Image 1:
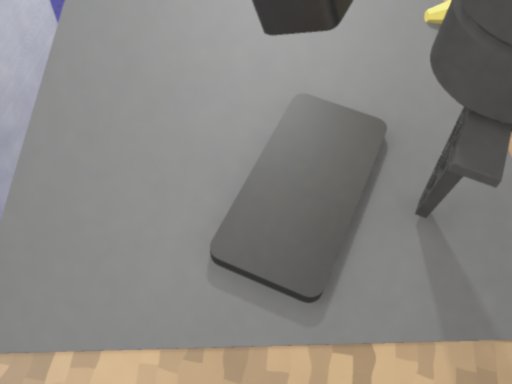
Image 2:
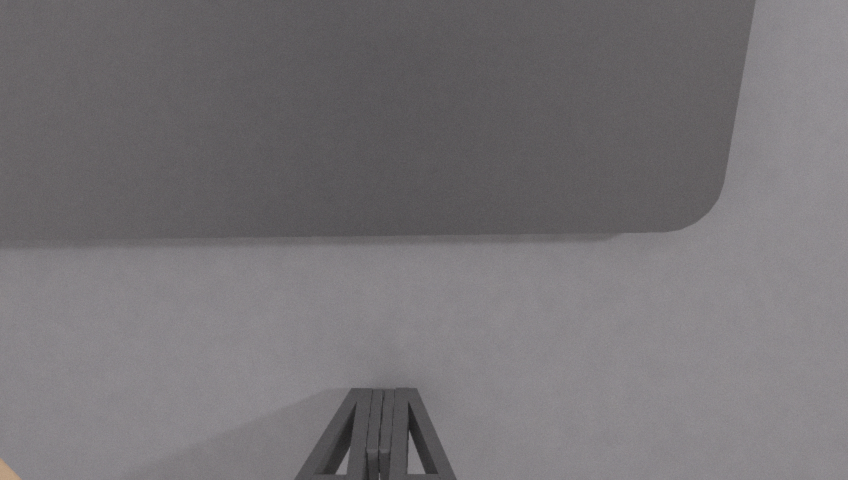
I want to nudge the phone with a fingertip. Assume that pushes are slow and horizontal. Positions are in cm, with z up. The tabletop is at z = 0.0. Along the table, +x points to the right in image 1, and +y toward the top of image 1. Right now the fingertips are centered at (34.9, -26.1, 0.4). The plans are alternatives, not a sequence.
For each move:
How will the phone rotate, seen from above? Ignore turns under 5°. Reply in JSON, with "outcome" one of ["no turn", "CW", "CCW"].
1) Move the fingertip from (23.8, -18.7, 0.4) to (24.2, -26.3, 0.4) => {"outcome": "CCW"}
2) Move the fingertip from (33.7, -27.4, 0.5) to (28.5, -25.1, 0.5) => {"outcome": "no turn"}
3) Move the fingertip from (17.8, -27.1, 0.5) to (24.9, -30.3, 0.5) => {"outcome": "CCW"}
